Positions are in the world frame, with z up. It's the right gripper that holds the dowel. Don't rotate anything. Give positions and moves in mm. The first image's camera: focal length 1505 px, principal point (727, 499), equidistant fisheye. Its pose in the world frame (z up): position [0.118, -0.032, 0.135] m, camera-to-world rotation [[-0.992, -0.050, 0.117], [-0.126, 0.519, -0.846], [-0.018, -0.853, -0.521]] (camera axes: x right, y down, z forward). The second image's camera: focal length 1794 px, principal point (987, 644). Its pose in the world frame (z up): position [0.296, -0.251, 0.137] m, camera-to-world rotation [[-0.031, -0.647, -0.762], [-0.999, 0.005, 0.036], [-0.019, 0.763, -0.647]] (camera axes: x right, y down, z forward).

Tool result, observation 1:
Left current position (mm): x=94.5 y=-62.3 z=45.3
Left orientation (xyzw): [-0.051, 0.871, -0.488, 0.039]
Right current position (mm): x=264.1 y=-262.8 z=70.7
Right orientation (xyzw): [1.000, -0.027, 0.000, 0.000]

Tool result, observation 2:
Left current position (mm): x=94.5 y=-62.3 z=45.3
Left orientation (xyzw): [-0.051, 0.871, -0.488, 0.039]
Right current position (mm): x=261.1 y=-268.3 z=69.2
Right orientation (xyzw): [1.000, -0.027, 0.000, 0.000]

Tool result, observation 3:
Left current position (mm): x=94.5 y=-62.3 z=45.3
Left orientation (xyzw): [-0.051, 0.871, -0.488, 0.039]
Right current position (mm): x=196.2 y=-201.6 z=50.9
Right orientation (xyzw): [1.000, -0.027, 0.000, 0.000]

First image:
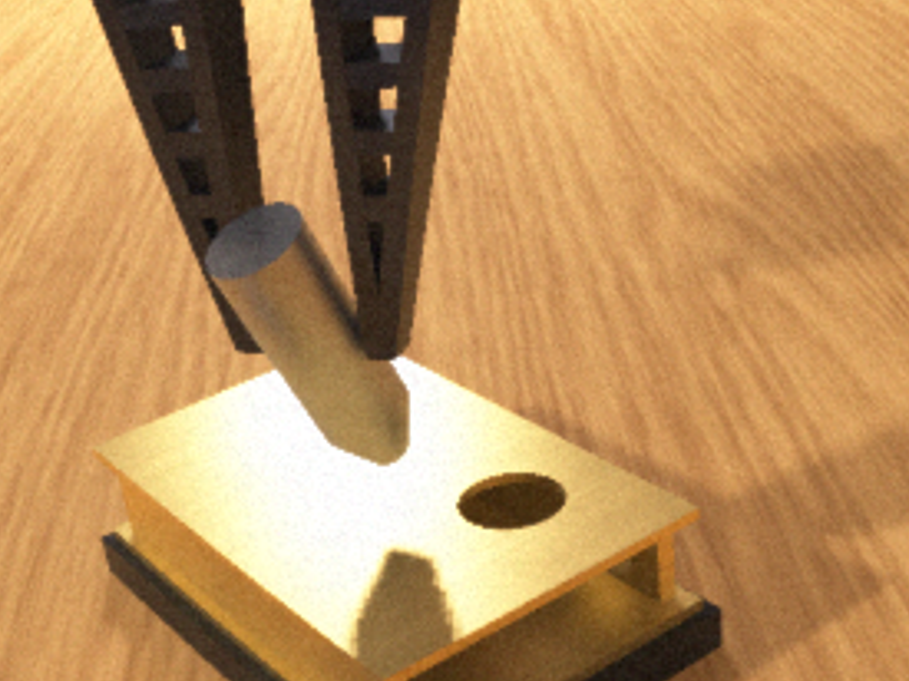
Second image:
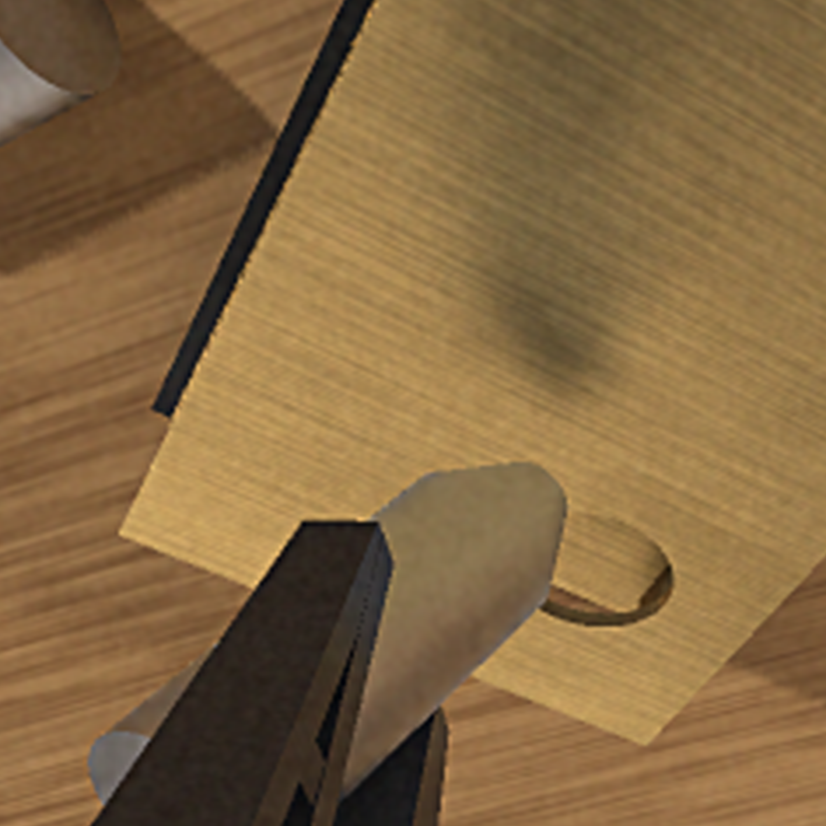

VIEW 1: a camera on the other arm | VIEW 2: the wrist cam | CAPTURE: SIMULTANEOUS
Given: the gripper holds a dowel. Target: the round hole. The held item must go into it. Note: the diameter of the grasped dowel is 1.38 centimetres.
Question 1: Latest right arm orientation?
[1.000, -0.027, 0.000, 0.000]
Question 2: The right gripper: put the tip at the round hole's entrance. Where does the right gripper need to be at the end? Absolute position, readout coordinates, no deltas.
x=178.7 y=-201.3 z=43.6
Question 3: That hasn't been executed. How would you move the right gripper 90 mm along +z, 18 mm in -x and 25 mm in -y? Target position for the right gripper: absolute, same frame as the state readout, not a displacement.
x=178.2 y=-226.6 z=140.9
